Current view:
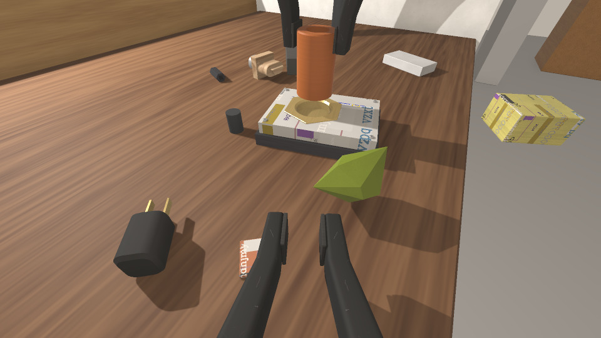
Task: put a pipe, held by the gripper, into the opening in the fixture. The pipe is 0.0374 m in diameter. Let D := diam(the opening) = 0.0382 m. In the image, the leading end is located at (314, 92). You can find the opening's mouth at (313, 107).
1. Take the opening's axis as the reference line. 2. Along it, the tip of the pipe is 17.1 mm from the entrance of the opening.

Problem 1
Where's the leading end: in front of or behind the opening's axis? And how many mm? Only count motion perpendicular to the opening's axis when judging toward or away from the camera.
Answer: Hard to tell from this view: probably between 7.0 mm in front and 3.0 mm behind. I'd look again from closer, or from another side.
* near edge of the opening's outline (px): (313, 116)
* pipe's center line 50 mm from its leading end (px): (317, 40)
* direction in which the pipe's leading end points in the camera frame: [-0.01, 0.73, 0.68]
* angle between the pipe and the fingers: 0 degrees
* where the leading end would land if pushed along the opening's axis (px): (313, 107)
